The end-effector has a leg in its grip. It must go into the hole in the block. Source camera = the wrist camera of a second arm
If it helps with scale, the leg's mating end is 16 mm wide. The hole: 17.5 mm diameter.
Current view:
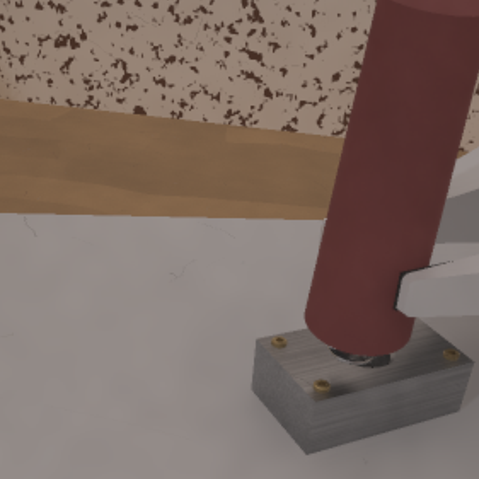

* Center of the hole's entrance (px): (364, 350)
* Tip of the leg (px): (351, 350)
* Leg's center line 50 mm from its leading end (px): (388, 197)
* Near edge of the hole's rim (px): (362, 364)
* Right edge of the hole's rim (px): (391, 355)
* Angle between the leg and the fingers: 91°
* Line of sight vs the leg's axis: 54°
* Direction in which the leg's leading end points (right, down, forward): [-0.11, 0.74, 0.67]
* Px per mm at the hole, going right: 3.1
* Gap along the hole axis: 8 mm
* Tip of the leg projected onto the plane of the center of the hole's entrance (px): (346, 372)

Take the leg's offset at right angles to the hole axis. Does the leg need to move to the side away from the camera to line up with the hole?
Yes

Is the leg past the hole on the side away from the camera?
No

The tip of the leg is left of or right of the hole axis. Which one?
Left

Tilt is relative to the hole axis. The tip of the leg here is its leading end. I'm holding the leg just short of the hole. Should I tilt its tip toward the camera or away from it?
Toward the camera.

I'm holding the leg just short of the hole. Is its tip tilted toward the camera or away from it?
Away from the camera.
